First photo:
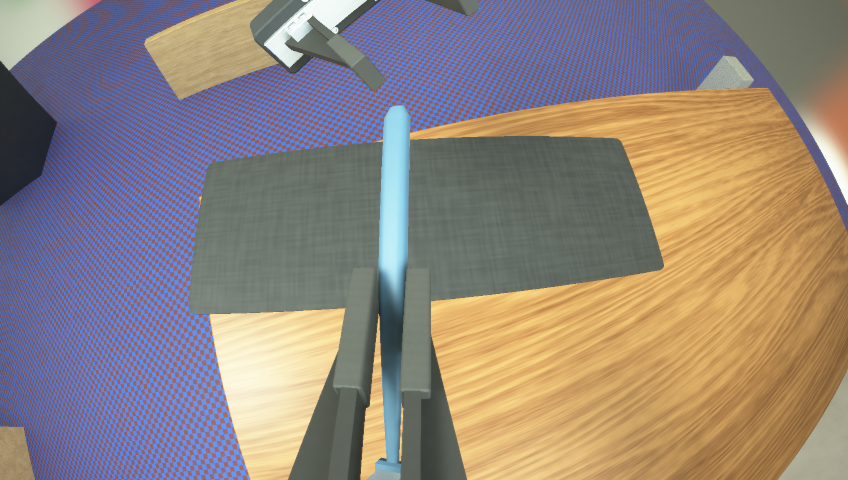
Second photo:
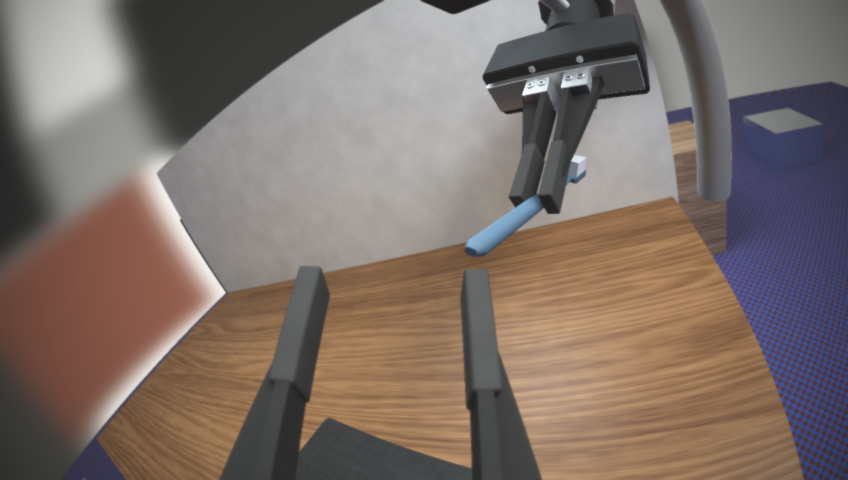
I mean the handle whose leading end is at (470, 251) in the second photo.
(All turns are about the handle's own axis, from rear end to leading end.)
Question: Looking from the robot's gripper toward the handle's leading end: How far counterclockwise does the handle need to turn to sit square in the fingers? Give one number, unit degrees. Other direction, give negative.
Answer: -17

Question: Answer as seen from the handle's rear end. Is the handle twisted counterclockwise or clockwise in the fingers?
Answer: counterclockwise

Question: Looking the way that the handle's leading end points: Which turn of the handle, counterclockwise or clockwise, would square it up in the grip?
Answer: clockwise
